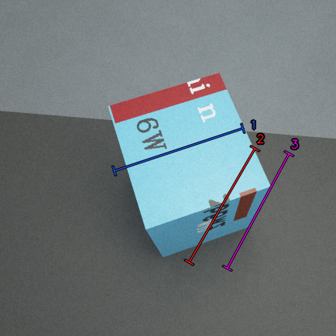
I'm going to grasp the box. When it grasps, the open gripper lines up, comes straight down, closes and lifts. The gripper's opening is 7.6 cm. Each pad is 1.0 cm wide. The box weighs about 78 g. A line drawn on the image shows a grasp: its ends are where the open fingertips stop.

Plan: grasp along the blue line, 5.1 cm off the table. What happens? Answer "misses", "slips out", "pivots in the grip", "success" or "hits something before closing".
success
